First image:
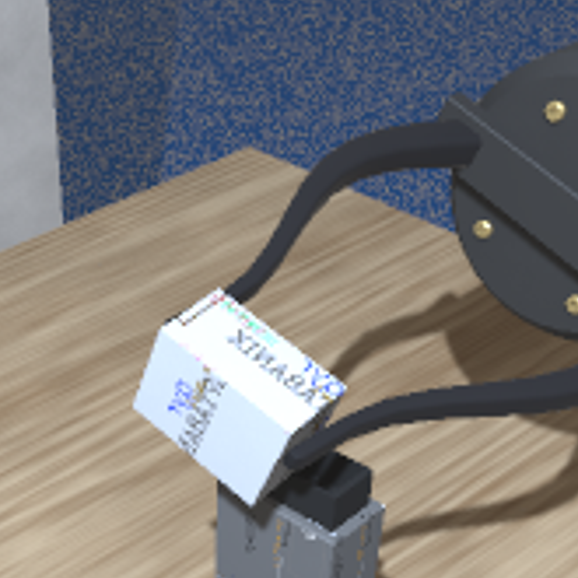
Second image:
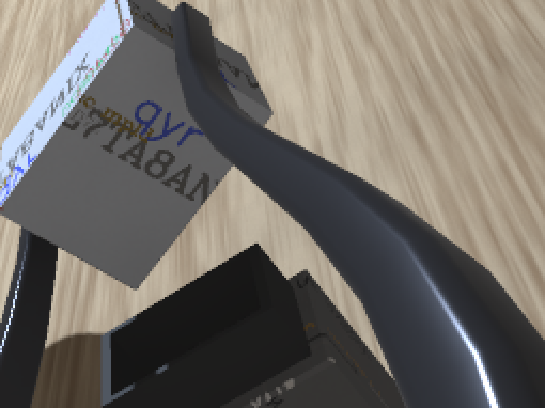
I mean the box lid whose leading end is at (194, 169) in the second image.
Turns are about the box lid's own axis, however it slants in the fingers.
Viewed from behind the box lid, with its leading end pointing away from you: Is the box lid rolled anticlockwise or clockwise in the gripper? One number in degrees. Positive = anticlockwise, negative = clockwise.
+7

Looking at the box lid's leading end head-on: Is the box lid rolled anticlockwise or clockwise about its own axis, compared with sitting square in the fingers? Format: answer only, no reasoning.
Clockwise

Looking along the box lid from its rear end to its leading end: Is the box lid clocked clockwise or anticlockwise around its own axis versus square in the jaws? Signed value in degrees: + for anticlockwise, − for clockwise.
+7
